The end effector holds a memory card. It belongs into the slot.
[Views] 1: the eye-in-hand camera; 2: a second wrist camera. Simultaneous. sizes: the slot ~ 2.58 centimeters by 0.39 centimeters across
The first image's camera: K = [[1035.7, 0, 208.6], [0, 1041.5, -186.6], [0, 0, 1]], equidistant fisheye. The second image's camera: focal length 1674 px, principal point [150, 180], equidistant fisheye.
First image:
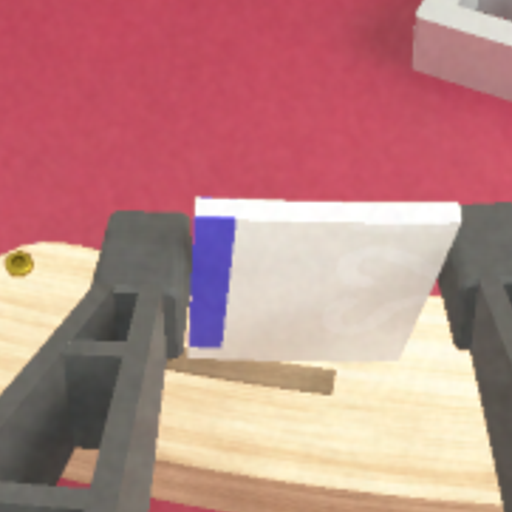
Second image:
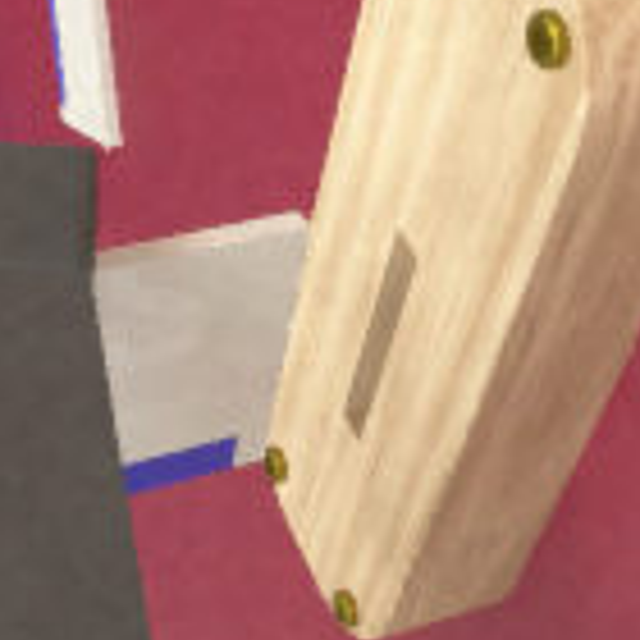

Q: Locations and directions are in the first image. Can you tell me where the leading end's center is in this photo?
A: [293, 354]

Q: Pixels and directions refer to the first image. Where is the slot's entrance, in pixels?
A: [232, 368]

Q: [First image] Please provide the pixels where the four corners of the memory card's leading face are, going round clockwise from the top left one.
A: [188, 342], [397, 346], [398, 362], [187, 358]

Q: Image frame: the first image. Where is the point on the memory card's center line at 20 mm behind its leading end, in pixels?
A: [314, 273]

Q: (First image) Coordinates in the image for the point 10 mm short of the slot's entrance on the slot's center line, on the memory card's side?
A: [229, 328]

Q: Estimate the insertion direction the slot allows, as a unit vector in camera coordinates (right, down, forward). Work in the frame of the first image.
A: [0.05, 0.86, 0.51]

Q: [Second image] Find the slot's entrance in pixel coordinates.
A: [377, 341]

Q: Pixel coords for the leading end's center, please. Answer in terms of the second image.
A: [281, 340]

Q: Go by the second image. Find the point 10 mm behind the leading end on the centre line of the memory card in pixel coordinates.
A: [171, 367]

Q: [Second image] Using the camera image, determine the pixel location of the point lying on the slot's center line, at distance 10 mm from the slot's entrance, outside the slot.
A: [273, 366]

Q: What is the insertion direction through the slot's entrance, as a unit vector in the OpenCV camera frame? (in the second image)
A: [0.94, -0.18, 0.30]

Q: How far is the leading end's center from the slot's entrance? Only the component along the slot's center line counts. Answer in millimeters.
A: 12 mm

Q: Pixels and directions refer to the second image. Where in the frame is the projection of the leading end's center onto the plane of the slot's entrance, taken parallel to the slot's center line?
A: [414, 309]

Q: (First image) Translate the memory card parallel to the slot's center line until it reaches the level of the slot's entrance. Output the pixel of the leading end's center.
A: [292, 400]

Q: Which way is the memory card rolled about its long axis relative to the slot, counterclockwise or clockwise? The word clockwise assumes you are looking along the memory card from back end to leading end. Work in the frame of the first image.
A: counterclockwise

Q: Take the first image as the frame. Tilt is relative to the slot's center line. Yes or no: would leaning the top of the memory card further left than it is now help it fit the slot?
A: yes

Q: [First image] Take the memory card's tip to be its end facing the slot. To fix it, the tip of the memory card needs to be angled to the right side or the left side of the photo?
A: It needs to be angled to the right side.

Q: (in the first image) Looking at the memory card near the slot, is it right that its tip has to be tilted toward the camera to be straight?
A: Yes

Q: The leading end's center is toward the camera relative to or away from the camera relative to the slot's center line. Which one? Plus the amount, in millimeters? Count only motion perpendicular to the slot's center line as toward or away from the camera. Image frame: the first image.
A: 5 mm toward

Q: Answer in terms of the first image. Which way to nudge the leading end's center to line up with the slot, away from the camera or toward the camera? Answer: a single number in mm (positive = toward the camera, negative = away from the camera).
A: -5

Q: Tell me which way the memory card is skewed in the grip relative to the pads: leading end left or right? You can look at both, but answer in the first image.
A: left
